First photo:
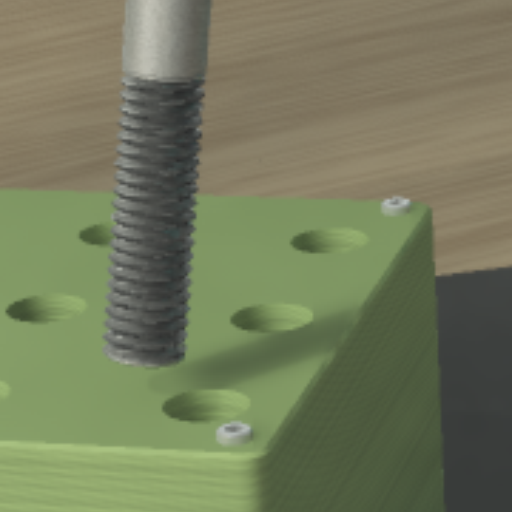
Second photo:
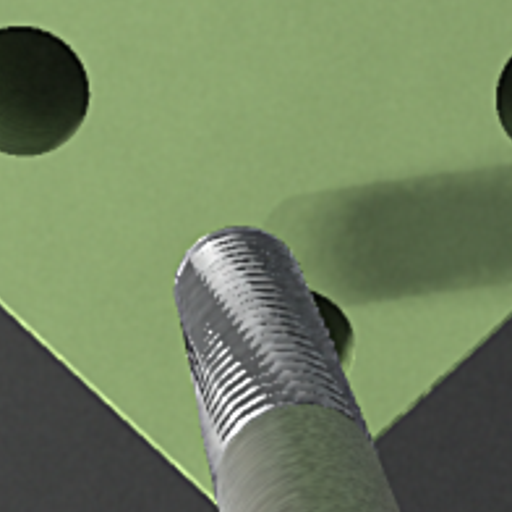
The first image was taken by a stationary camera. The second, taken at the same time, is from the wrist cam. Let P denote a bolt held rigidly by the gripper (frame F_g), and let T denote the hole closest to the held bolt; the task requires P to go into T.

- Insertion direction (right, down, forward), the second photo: [-0.02, -0.24, 0.97]
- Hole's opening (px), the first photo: (206, 405)
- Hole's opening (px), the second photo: (291, 348)
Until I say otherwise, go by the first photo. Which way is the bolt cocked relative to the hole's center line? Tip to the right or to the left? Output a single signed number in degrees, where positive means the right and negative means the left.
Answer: -8
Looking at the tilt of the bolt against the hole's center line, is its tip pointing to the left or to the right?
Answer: Left
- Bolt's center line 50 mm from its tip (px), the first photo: (168, 4)
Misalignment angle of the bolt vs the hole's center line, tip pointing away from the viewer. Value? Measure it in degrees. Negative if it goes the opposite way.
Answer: -3
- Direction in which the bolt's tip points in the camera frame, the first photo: [-0.07, 0.97, 0.24]
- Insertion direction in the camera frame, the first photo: [0.06, 0.95, 0.31]
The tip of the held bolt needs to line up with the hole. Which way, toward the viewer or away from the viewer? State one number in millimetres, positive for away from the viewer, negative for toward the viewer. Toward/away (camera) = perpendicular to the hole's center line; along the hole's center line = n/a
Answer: -5
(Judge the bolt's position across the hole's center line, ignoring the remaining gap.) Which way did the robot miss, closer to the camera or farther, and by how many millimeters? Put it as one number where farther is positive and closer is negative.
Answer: +5 mm
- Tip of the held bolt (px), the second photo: (238, 284)
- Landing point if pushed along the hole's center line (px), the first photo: (146, 395)
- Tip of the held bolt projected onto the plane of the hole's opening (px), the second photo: (240, 264)
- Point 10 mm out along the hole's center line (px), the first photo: (202, 337)
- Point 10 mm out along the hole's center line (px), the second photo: (289, 389)
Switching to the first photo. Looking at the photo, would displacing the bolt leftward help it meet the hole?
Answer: No
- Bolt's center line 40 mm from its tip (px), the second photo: (296, 476)
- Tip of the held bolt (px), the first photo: (144, 356)
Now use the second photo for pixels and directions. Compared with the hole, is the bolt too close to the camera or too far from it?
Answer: Too close
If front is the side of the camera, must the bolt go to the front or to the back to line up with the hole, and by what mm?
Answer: To the back, 8 mm.
